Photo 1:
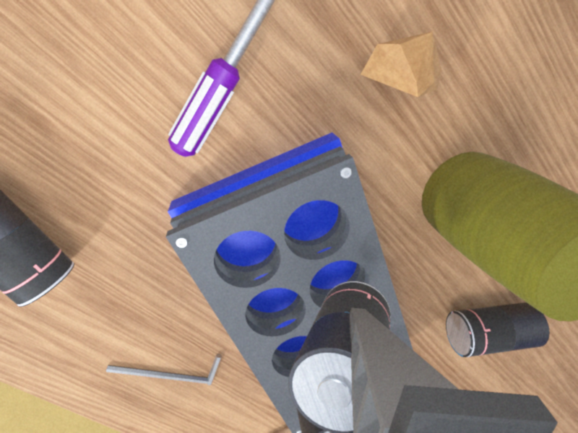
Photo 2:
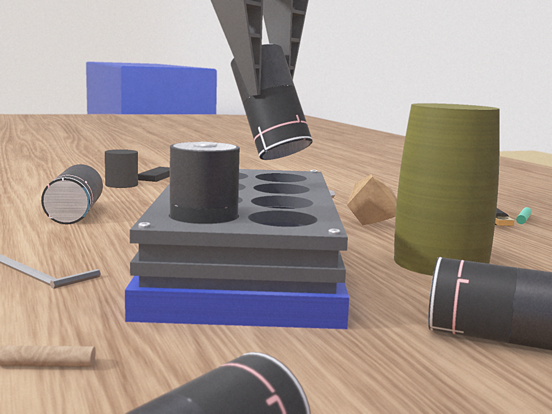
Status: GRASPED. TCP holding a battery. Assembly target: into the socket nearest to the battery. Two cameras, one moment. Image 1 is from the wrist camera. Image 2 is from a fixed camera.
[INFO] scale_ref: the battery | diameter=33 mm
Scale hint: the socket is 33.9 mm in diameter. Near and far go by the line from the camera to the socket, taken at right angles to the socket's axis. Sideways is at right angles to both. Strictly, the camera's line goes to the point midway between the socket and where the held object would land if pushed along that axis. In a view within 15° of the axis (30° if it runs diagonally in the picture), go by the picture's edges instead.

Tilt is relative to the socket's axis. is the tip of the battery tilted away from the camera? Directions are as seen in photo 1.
yes
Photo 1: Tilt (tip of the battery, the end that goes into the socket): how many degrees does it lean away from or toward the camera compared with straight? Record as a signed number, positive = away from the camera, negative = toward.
23°
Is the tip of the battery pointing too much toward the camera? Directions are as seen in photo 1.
No
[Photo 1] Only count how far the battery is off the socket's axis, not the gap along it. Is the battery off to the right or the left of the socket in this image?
The right
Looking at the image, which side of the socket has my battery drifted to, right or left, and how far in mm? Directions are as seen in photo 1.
Right, 2.1 mm
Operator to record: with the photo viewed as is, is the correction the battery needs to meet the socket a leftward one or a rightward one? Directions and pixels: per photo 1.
Leftward
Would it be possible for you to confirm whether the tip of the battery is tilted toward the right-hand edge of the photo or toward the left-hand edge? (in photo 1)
It is tilted toward the right-hand edge.
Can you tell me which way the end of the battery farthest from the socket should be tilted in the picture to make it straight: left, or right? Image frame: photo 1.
Right
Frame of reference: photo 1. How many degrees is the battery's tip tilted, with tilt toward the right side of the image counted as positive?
18°
